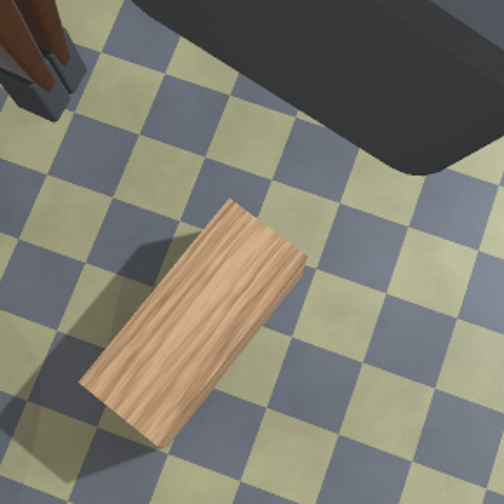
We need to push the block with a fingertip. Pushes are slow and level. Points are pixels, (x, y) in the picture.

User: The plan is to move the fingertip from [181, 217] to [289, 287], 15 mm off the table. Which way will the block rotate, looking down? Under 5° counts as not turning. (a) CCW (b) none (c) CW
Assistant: c
